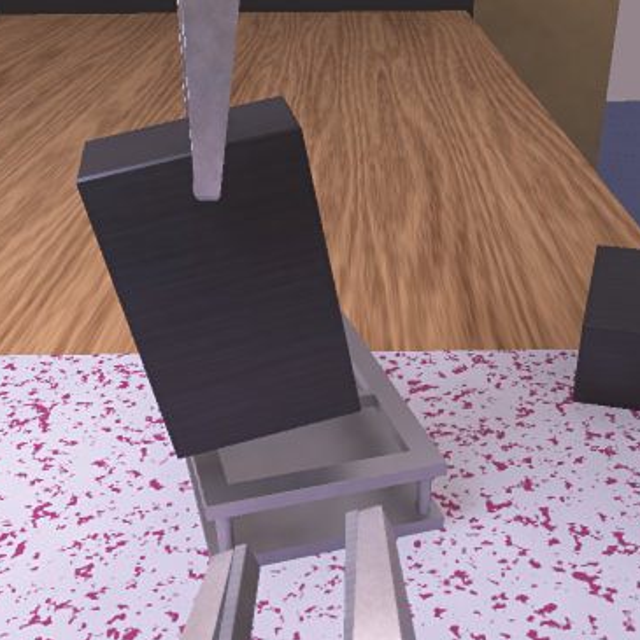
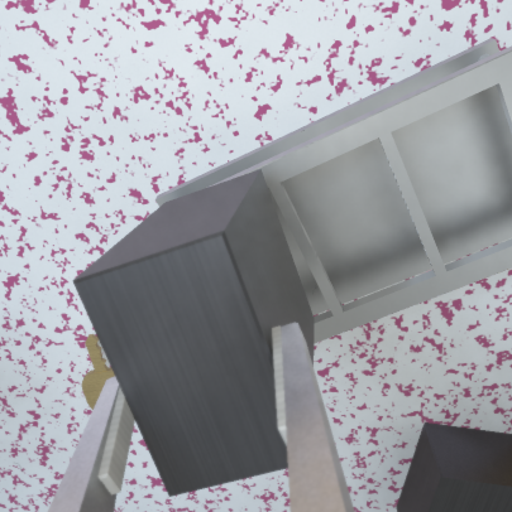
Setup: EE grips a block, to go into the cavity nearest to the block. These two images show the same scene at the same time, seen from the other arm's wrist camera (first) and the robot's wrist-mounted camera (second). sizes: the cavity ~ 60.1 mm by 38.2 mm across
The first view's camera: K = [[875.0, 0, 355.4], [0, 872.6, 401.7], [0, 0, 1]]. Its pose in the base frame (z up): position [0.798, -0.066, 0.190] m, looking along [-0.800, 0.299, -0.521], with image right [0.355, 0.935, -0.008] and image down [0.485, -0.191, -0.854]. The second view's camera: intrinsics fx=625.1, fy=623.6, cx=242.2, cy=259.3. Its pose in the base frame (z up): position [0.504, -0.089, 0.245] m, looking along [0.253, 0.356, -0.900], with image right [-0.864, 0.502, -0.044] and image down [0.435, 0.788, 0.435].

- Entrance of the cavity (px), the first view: [306, 435]
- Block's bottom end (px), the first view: [264, 405]
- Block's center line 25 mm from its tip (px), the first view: [245, 340]
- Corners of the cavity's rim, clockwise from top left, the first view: [208, 421], [374, 394], [410, 450], [228, 484]
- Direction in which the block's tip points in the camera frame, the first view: [0.17, 0.82, 0.55]
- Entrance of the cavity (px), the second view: [257, 273]
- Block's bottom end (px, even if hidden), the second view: [241, 260]
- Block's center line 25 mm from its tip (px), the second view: [232, 282]
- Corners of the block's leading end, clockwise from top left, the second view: [168, 203], [260, 171], [311, 317], [224, 342]
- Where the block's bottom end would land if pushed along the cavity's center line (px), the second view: [242, 244]
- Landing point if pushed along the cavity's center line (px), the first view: [266, 442]
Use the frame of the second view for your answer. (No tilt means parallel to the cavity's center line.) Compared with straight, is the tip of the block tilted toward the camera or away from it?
The tip is tilted 8.8° away from the camera.
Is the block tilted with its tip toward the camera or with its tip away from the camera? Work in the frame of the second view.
It's tilted 8.8° with its tip away from the camera.
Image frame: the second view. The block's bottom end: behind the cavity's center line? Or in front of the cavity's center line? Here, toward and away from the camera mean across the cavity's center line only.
In front
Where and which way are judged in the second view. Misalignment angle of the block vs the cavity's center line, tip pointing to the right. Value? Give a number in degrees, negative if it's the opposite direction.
4.7
